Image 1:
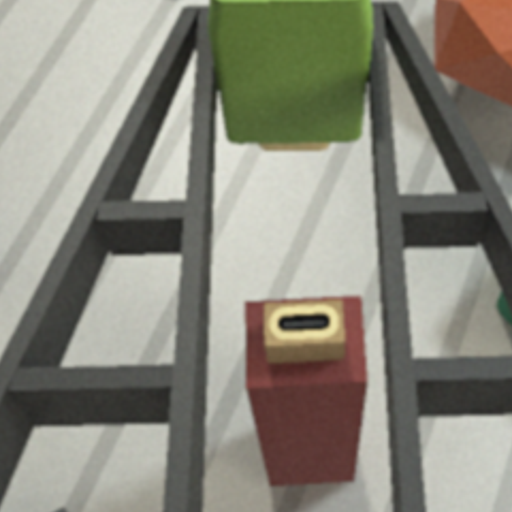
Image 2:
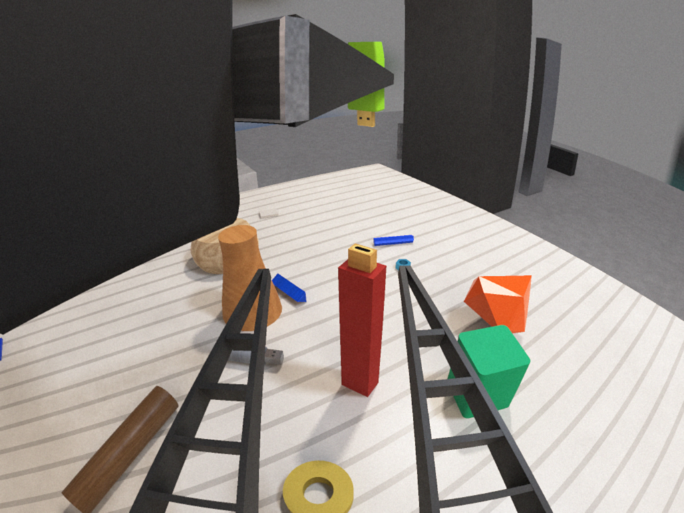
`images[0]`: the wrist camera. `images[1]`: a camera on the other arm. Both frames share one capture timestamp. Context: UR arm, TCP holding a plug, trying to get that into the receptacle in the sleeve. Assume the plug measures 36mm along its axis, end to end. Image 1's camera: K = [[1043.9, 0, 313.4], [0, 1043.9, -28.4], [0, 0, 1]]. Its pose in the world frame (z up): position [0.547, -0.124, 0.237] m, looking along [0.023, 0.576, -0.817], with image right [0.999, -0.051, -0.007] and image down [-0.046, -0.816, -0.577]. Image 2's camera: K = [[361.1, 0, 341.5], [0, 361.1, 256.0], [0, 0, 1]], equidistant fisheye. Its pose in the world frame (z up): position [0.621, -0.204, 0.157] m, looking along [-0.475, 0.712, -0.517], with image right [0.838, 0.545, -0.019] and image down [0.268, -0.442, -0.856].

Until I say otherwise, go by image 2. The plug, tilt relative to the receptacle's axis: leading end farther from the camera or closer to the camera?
Farther
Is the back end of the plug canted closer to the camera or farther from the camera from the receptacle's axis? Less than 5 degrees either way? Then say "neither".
neither
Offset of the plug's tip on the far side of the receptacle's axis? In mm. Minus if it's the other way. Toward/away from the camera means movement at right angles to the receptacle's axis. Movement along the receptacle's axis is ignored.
+2
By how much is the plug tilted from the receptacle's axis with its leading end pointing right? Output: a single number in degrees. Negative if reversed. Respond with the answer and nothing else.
+1
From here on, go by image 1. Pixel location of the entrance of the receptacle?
(304, 322)
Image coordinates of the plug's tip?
(294, 142)
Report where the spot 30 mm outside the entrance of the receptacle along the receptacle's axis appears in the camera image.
(300, 254)
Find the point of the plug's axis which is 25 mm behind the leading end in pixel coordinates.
(291, 31)
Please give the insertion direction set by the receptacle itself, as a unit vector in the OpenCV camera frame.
[0.01, 0.58, 0.82]
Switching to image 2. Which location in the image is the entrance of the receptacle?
(362, 249)
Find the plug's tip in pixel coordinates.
(366, 125)
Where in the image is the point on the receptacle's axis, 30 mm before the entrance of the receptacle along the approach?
(363, 190)
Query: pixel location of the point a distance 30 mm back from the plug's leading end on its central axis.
(365, 55)
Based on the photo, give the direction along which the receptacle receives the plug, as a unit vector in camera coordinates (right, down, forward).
[0.02, 0.86, 0.52]
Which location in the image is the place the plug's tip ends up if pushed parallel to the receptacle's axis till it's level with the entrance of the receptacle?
(365, 247)
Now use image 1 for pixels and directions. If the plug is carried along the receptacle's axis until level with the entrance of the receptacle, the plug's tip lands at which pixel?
(302, 306)
